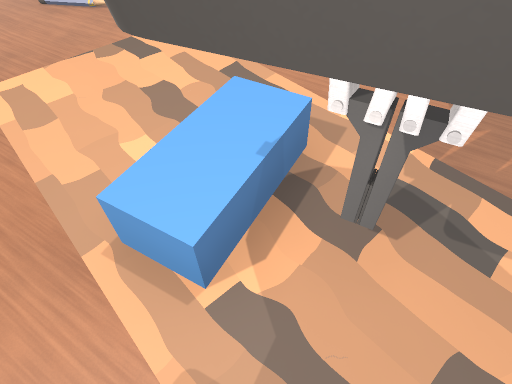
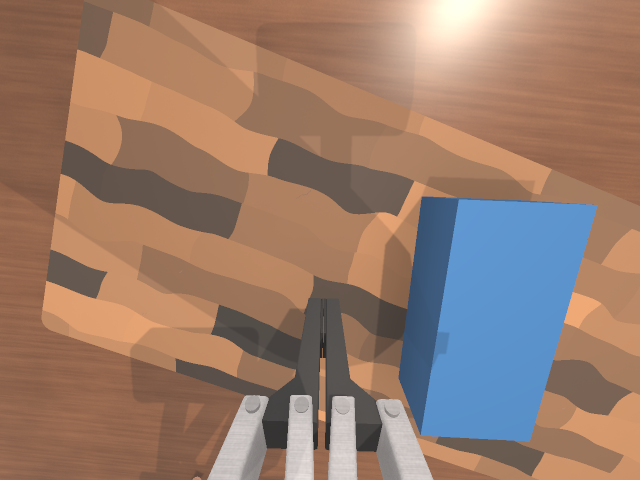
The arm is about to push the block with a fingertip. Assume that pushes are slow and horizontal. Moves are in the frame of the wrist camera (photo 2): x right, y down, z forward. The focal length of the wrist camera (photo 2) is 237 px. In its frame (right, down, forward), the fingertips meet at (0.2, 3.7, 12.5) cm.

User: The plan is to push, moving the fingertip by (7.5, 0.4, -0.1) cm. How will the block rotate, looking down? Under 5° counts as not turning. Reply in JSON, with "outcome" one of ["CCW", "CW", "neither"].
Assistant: {"outcome": "neither"}

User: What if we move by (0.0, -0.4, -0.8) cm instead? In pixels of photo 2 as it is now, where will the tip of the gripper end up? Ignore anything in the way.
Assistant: (323, 307)

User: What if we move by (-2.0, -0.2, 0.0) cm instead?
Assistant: (285, 306)
